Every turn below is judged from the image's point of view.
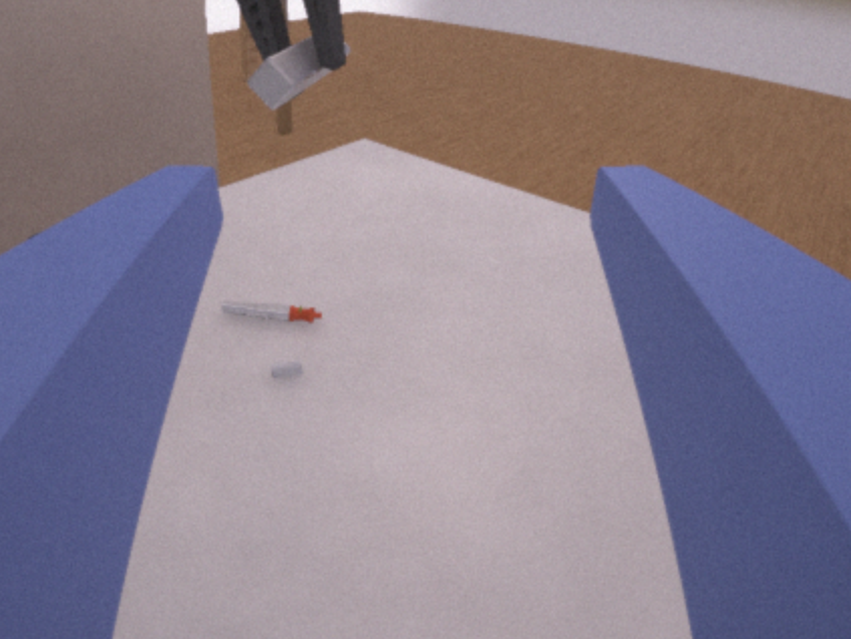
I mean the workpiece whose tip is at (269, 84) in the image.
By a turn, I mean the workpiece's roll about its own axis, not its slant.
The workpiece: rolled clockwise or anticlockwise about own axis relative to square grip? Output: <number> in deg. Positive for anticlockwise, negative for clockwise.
12

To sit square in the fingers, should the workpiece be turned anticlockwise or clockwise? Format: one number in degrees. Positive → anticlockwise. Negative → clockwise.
-12
